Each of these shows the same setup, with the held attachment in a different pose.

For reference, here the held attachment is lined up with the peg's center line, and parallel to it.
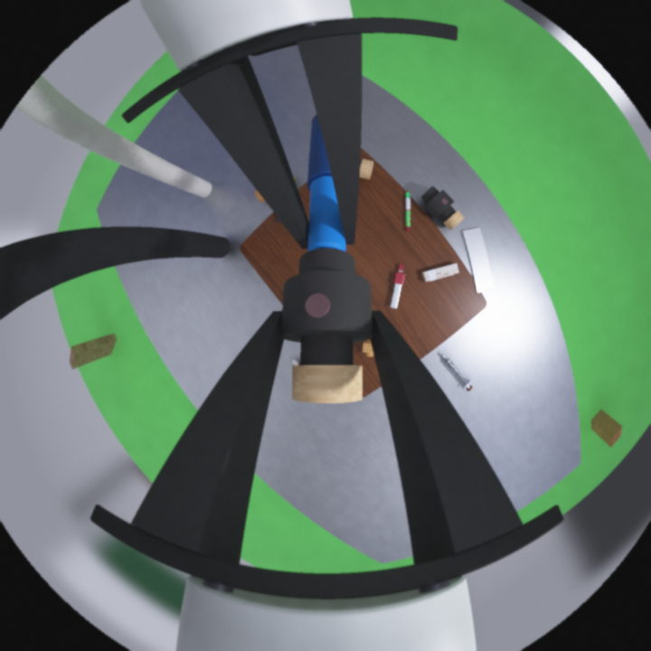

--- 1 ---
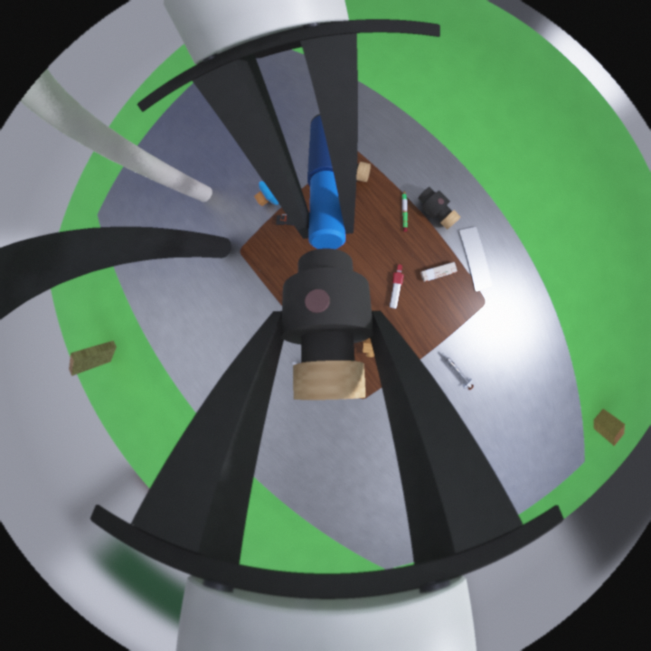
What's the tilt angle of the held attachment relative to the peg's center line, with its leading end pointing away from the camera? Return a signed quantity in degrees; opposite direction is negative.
3
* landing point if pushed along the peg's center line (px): (324, 244)
